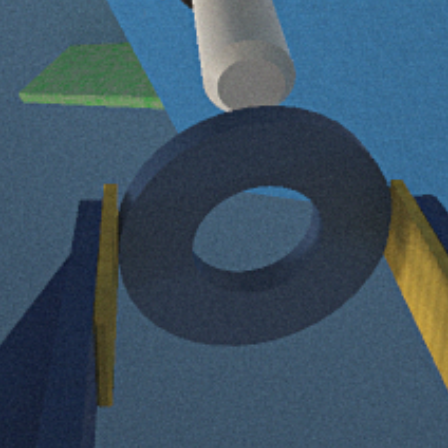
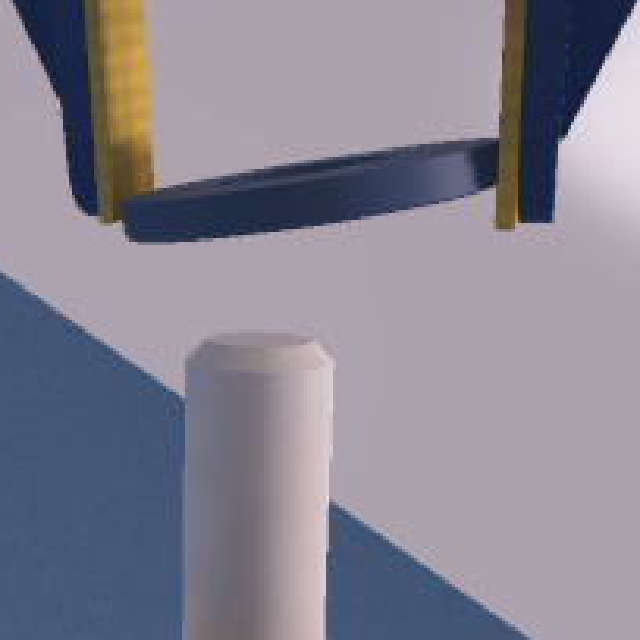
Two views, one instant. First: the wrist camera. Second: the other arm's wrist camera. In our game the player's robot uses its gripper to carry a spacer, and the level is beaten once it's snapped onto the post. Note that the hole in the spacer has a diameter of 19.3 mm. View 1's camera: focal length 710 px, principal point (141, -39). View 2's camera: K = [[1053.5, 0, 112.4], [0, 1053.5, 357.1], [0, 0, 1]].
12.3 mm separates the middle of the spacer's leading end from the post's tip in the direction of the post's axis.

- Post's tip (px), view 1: (251, 86)
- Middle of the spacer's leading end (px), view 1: (250, 220)
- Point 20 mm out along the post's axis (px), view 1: (272, 180)
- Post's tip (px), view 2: (259, 339)
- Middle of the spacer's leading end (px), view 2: (308, 208)
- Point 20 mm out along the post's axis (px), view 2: (263, 131)
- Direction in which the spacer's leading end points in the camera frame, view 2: [0.17, 0.97, 0.19]
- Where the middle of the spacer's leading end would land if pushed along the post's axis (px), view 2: (304, 320)
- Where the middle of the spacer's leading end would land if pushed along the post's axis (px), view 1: (239, 162)

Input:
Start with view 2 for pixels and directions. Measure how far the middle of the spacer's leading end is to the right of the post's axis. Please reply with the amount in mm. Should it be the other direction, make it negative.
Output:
5

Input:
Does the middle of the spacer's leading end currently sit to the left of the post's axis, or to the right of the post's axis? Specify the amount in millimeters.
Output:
5 mm right

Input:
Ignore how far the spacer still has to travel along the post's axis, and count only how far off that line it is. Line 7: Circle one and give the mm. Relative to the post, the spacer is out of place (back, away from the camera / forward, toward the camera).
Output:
Back, away from the camera, 15 mm

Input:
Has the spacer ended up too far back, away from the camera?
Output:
Yes

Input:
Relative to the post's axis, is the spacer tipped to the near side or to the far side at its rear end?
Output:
Near side

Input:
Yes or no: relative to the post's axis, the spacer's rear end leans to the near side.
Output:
Yes

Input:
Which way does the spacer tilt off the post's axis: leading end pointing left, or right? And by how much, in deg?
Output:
9° right

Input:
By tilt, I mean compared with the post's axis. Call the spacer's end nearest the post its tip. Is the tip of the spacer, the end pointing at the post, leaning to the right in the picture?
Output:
Yes
